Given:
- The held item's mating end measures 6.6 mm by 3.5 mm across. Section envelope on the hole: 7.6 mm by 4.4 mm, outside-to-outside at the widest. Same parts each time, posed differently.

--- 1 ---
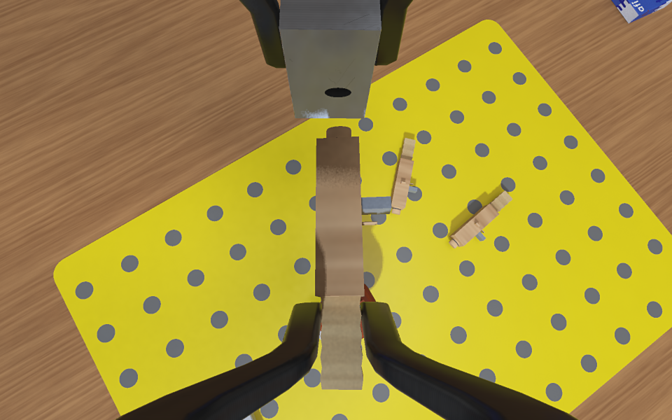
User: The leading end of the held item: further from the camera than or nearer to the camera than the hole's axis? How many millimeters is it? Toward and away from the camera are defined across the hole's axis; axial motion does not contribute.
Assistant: 1.9 mm nearer
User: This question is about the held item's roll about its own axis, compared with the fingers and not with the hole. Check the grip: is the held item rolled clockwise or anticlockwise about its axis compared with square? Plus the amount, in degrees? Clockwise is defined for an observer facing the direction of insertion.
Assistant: 4° anticlockwise
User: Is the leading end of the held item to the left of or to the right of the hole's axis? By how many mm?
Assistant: 0.1 mm right
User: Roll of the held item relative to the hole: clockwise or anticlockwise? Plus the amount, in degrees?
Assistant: 6° anticlockwise
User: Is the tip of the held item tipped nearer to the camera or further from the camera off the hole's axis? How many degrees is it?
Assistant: 0°
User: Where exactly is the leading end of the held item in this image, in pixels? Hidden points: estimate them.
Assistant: (338, 129)
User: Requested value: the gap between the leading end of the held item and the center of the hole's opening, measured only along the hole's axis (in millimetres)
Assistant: 12.9

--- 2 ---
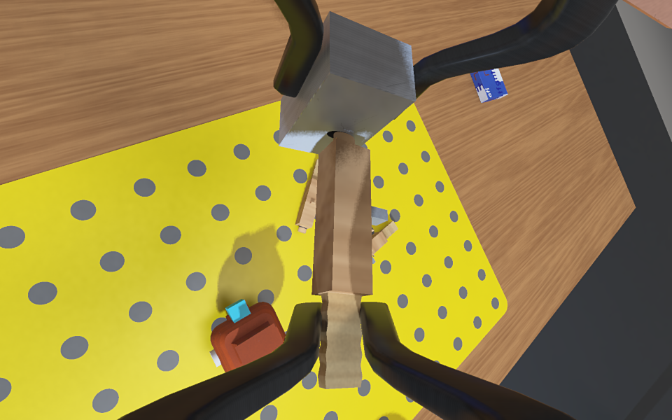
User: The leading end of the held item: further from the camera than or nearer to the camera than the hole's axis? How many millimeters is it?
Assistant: 0.2 mm nearer
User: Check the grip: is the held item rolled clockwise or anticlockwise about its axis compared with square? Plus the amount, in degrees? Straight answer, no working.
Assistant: 31° clockwise
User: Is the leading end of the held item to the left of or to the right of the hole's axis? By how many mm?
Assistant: 1.3 mm right
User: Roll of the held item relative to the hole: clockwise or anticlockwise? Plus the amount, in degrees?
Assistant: 4° clockwise
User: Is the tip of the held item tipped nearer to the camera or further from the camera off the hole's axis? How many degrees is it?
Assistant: 5° further
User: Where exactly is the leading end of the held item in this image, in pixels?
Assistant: (344, 136)
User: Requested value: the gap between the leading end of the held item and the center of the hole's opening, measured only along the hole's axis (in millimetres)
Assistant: 0.4

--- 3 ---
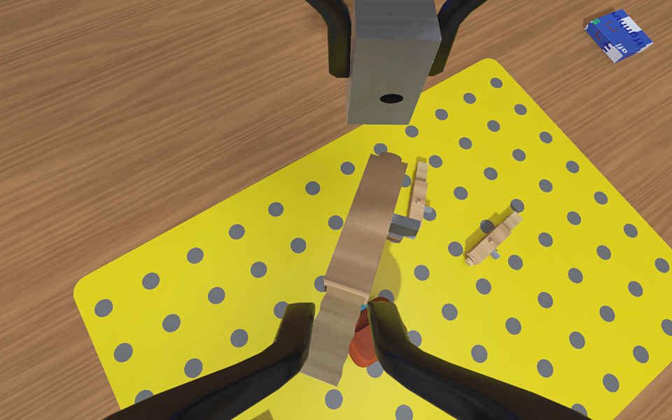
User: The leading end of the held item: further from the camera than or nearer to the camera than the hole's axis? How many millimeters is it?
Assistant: 0.5 mm nearer
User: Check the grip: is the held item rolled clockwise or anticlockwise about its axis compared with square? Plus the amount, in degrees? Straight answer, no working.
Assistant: 1° clockwise
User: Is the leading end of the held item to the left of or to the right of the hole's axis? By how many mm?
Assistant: 1.9 mm left
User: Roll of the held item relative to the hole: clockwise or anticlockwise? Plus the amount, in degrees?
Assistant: 3° anticlockwise
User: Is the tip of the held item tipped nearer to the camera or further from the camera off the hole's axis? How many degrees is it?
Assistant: 12° further
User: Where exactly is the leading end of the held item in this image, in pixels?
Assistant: (391, 156)
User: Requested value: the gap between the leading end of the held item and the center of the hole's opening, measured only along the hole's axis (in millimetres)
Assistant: 21.7

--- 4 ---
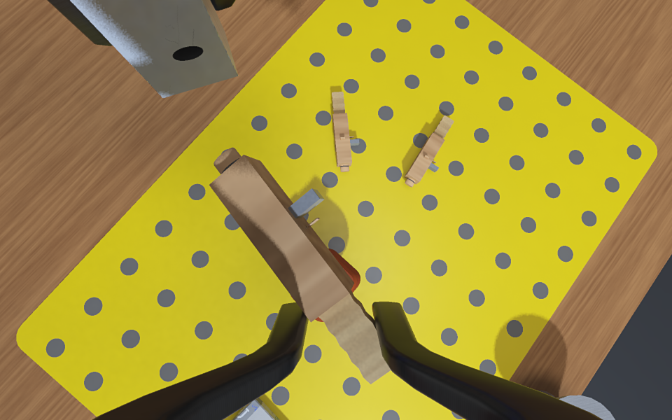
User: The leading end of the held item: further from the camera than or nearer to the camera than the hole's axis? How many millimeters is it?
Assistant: 2.3 mm further
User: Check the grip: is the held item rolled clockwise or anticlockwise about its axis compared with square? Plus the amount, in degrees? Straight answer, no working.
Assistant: 11° anticlockwise
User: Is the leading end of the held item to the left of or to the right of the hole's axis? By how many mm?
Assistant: 1.7 mm right
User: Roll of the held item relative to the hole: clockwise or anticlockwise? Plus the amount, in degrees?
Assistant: 14° anticlockwise
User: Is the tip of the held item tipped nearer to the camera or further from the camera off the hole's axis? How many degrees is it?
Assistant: 0°
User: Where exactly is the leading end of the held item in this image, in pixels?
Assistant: (223, 156)
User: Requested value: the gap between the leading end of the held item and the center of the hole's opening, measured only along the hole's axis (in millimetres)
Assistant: 27.9
